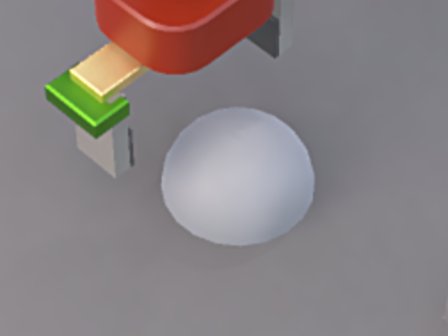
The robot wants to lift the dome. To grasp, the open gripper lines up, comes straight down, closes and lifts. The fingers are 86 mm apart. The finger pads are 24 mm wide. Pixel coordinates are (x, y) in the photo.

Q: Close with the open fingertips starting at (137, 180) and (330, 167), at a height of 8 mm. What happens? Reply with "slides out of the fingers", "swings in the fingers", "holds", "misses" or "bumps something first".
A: holds
